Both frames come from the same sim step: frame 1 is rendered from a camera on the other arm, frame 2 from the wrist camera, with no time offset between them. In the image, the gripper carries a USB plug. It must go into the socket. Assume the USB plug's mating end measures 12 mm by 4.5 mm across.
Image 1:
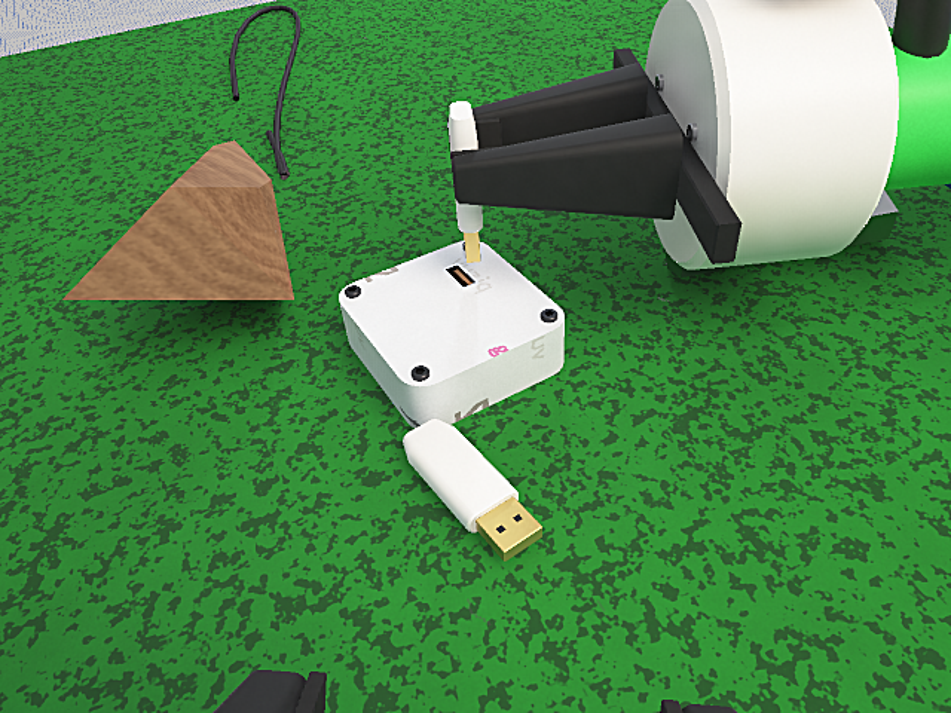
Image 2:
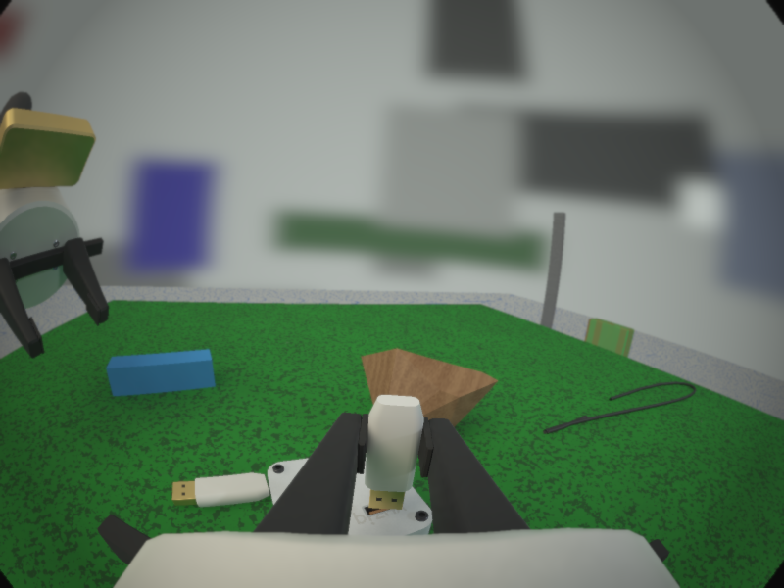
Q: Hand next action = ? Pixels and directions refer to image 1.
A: Turn the USB plug 27° counterclockwise, as seen from its upper end. Move the USB plug 4.6 mm left and 1.6 mm towards the camera. Then slide it straight in.
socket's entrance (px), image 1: (460, 275)
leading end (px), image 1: (472, 252)
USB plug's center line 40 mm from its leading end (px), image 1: (462, 134)
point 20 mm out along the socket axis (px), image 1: (455, 223)
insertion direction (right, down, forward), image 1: [0.07, 0.74, 0.67]
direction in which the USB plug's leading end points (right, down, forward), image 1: [0.07, 0.75, 0.66]
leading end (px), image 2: (385, 504)
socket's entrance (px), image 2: (380, 507)
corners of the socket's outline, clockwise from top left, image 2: (363, 507), (391, 499), (396, 507), (368, 515)
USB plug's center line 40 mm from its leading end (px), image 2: (396, 420)
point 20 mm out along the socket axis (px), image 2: (384, 474)
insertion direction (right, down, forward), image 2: [-0.08, 0.98, 0.16]
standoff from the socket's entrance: 7.6 mm
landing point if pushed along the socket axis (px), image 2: (384, 516)
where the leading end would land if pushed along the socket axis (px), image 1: (474, 271)
